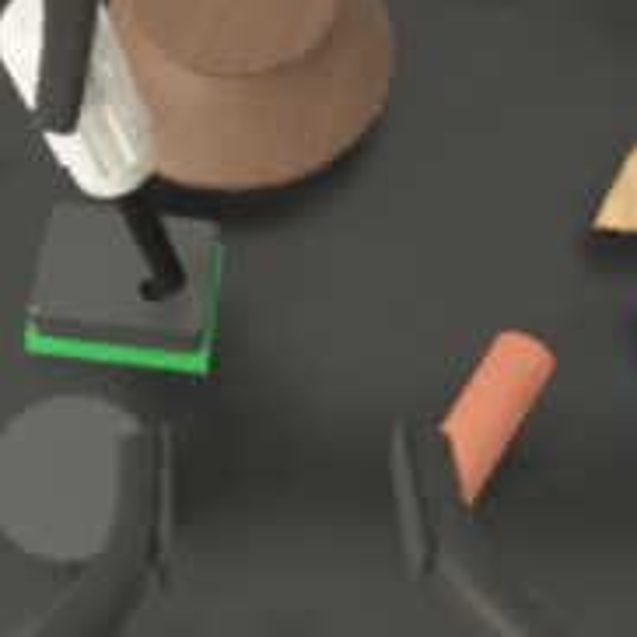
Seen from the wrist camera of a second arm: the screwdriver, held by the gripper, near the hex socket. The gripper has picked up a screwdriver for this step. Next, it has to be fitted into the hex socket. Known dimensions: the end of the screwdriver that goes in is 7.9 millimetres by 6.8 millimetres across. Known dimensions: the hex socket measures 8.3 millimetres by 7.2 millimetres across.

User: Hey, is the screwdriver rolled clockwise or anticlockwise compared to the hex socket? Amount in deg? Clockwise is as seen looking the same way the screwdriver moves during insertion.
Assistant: Hard to tell from this view: probably between 5 degrees anticlockwise and 38 degrees anticlockwise. I'd look again from closer, or from another side.

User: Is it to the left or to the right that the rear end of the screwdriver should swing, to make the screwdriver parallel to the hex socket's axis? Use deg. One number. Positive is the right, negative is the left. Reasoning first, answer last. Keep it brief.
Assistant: Leading end at (173, 282)
50 mm back along its center line: (117, 167)
If it were straight, that would be at (172, 144)
The difference has a component of 55.2 px to the left
At about 4.71 px/mm, that's 55.2 / 4.71 = 11.7 mm
Its rear end leans asin(11.7 / 50) = 14° that way, so its leading end points to the right
Final answer: +14

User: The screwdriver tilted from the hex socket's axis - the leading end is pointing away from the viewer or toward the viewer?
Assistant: away

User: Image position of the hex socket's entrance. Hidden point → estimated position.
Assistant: (154, 287)

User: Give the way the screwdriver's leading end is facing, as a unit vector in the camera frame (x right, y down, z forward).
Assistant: [0.19, 0.34, 0.92]

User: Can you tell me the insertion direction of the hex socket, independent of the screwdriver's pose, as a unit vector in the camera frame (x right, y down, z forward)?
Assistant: [-0.04, 0.45, 0.89]

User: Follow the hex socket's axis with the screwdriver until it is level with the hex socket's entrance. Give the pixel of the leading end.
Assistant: (173, 291)
